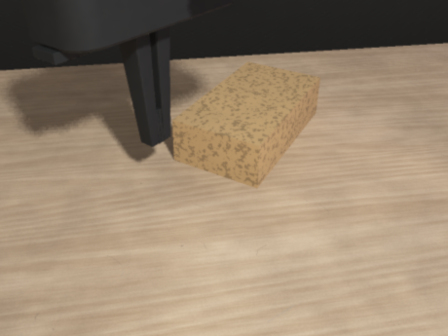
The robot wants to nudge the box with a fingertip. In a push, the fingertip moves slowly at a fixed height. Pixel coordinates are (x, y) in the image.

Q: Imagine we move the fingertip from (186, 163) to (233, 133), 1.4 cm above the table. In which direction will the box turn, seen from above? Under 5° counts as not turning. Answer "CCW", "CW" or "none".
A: none
